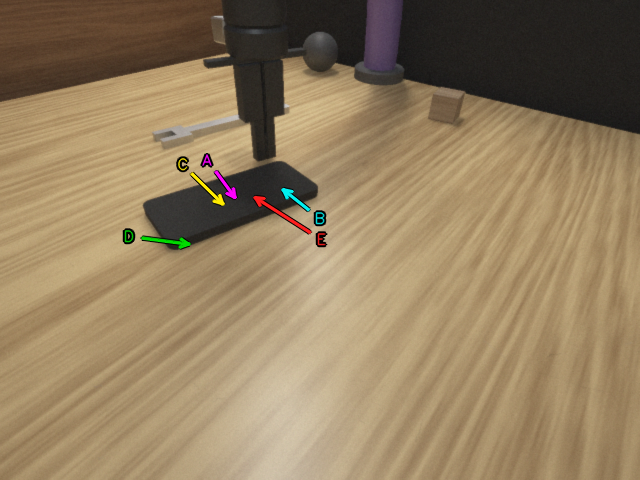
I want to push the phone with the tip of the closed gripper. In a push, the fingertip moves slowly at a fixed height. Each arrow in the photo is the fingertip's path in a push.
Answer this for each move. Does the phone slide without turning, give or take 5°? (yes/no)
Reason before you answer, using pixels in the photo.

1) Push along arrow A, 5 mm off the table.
Center of mass: (235, 198)
Path: (216, 172) to (234, 197)
Looking along the push, its line passes 1 mm left of the center of mass.
That leaves almost no lever to turn it.
Answer: yes
